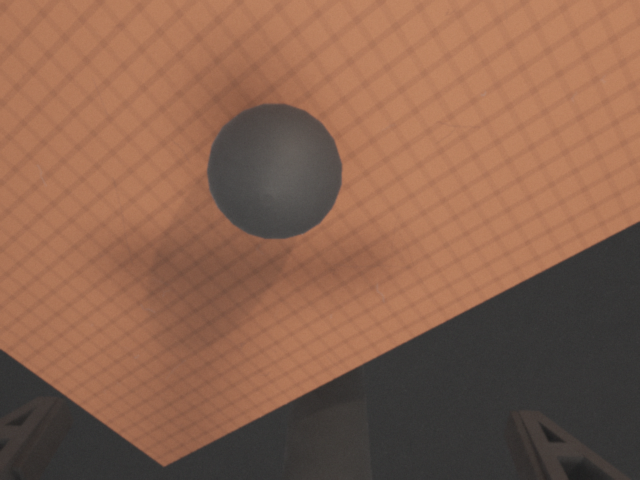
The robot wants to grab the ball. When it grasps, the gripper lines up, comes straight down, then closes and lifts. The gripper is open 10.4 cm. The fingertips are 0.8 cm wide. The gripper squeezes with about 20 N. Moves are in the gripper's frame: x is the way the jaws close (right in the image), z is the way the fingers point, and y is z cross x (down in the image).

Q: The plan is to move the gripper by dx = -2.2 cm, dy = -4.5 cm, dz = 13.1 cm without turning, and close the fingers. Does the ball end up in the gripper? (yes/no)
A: no

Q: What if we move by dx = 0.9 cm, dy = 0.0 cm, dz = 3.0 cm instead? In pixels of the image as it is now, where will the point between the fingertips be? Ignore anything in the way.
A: (326, 332)

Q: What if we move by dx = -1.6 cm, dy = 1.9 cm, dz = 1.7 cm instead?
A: (237, 412)
